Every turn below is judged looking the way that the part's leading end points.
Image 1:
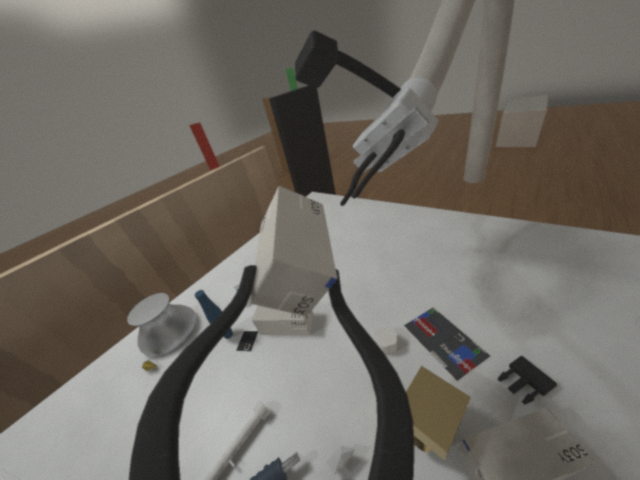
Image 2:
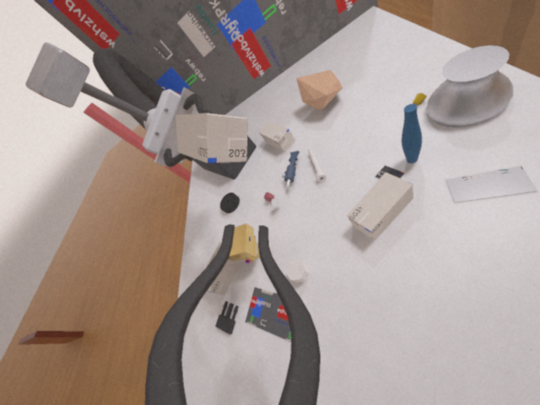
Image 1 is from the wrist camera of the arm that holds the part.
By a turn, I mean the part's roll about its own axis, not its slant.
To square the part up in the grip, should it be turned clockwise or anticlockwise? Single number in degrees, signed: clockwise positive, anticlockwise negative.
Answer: -24
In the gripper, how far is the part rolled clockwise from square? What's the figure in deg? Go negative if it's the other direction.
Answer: 24
